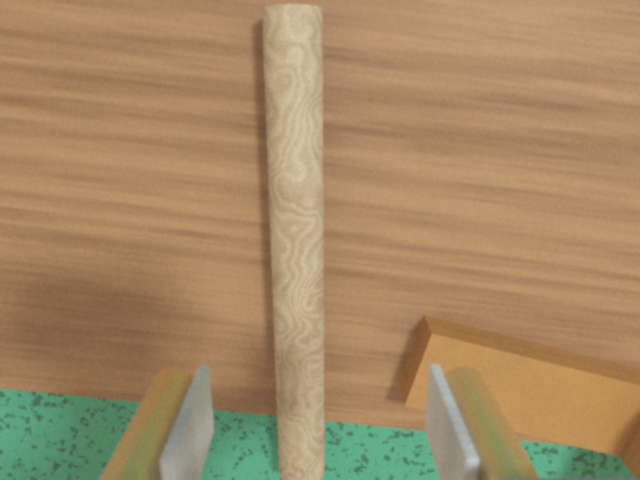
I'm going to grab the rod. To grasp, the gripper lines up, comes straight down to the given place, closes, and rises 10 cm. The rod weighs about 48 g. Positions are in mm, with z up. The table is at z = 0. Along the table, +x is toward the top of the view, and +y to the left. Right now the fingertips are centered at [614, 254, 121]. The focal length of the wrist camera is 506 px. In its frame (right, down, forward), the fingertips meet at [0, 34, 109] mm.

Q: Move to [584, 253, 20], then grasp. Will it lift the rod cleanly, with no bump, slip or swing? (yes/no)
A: no

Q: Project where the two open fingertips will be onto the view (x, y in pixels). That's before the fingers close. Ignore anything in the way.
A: [264, 315] and [373, 314]
